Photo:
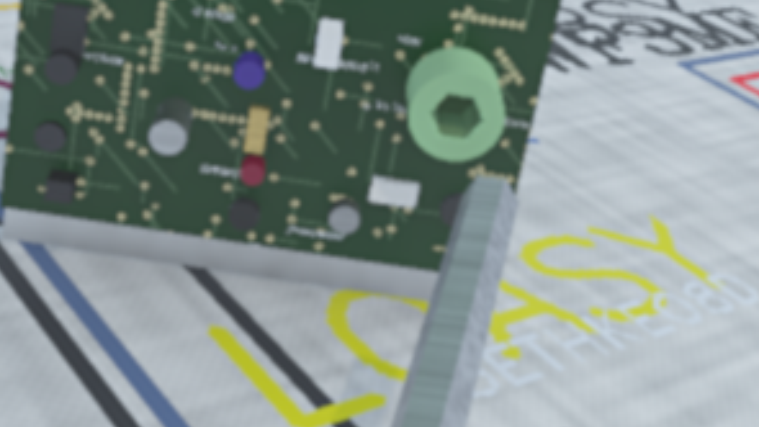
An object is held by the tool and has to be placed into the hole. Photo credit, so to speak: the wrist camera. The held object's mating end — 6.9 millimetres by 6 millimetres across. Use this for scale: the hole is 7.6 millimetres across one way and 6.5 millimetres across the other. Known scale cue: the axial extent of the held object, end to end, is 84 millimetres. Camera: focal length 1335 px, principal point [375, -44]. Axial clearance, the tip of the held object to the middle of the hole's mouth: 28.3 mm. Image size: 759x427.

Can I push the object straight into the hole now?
No. Swing the object's tail end 14° to the right, pivoting on its tip. Turn it 11° clockwise, as seen from its tail end. Move the object 2.7 mm to the left and 2.2 mm further from the camera. Then push it straight in.

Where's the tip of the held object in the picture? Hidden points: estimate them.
[491, 197]

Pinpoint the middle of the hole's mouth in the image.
[456, 117]

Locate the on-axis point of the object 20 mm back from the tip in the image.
[465, 292]

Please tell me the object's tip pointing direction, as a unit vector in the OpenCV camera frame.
[0.22, -0.35, 0.91]

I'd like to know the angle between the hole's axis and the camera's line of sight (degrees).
26

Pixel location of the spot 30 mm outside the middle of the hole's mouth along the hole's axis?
[473, 223]

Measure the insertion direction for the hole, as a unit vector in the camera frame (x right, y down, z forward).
[-0.01, -0.32, 0.95]

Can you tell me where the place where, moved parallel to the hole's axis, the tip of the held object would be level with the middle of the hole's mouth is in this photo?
[472, 100]

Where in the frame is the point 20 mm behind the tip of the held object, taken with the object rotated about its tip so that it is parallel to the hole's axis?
[508, 287]
